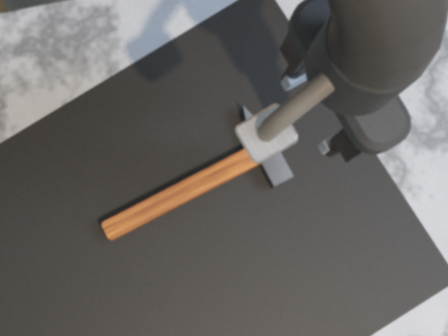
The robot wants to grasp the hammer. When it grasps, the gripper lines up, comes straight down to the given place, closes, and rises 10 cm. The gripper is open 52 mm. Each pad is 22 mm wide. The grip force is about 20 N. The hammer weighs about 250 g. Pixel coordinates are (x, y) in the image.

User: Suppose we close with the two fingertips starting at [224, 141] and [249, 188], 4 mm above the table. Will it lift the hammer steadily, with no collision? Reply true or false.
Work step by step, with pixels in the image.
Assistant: Way in: clear.
The fingers overlap it by 12 mm from their tips.
Width at the pads: 18 mm
Once gripped, the pads press on it head-on.
Weight: about 250 g
Center of mass: [256, 157], 19 mm horizontally from the middle of where it's gripped
The pads can hold that.
Answer: true
